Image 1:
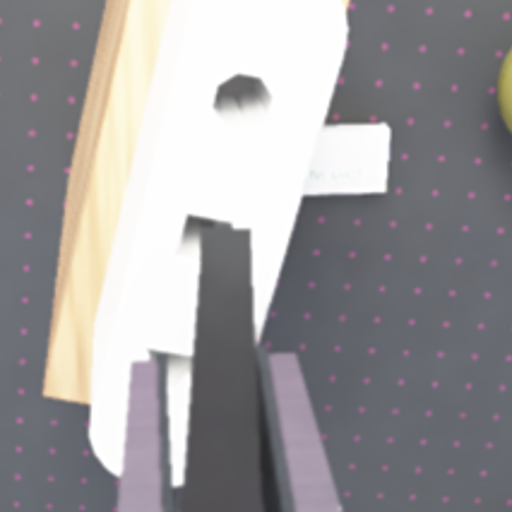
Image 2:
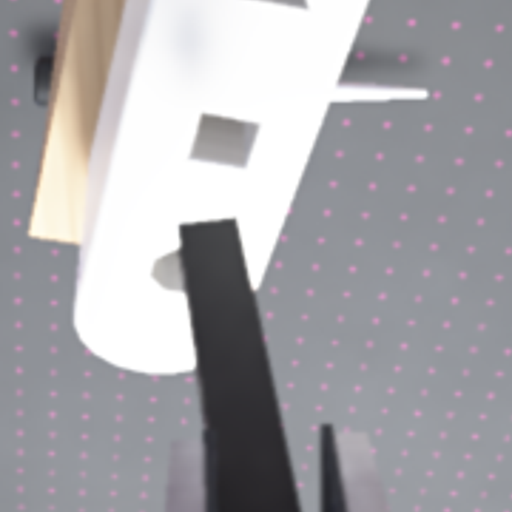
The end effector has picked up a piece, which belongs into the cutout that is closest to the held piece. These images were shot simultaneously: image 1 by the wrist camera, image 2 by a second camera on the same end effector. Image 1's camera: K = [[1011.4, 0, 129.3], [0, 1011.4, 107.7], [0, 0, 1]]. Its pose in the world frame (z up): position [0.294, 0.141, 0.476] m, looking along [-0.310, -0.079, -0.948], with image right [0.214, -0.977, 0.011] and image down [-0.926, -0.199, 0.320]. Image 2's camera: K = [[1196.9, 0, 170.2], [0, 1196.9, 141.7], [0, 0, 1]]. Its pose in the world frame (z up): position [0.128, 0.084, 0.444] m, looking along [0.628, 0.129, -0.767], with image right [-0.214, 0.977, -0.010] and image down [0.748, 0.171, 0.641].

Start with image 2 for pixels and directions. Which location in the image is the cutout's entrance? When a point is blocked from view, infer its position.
(224, 141)
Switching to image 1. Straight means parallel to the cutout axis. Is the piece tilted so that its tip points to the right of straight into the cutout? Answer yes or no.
yes
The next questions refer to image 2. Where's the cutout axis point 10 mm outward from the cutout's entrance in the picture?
(226, 193)
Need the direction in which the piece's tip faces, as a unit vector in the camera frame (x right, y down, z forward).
[-0.10, -0.62, 0.77]
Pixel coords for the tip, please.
(208, 241)
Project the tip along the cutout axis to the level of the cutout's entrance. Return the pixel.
(206, 170)
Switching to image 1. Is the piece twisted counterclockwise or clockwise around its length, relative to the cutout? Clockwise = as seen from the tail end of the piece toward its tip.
Counterclockwise
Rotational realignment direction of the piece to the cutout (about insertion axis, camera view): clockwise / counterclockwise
clockwise
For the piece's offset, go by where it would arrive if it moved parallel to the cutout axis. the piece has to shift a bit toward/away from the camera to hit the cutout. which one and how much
away, 4 mm
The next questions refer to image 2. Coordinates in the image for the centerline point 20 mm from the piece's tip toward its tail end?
(230, 365)
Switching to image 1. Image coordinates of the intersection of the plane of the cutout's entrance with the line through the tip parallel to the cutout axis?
(218, 213)
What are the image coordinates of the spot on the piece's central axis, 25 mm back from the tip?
(225, 341)
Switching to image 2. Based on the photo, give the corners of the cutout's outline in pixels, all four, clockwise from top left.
(200, 112), (262, 123), (246, 169), (186, 159)
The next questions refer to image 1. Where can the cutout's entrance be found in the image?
(205, 240)
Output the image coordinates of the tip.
(227, 250)
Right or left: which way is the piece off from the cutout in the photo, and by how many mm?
Right, 3 mm
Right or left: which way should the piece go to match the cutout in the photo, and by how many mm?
Left, 3 mm
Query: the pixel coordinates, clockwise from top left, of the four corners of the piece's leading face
(201, 227), (252, 227), (253, 272), (202, 272)
